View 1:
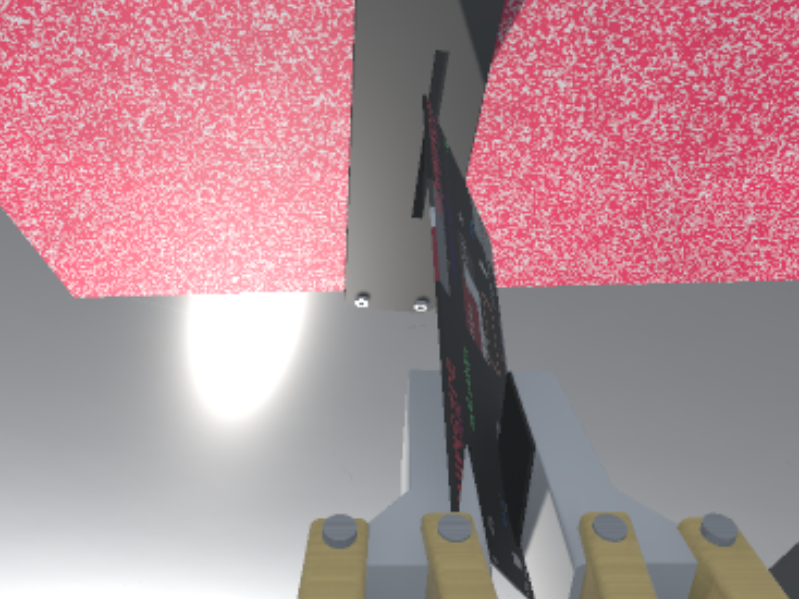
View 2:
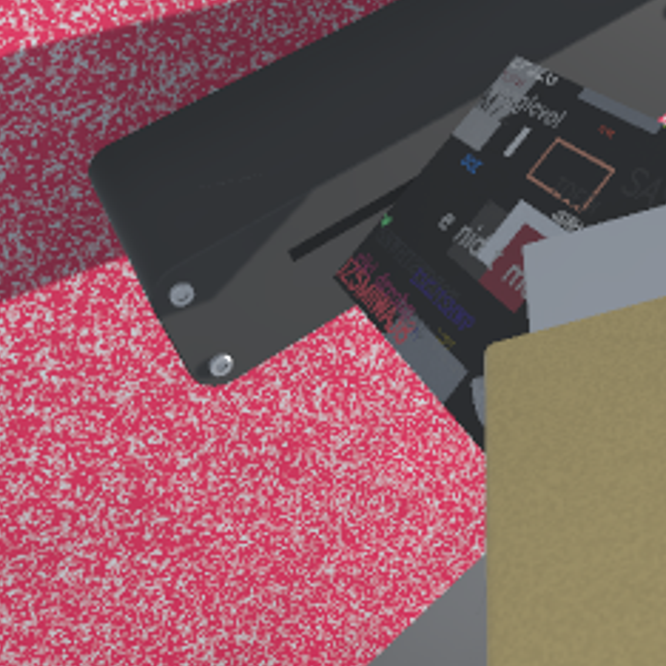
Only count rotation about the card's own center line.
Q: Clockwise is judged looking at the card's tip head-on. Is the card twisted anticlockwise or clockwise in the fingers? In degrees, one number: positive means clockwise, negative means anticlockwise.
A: 23.8
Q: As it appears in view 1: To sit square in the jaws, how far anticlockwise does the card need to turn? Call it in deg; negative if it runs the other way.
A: -23.8
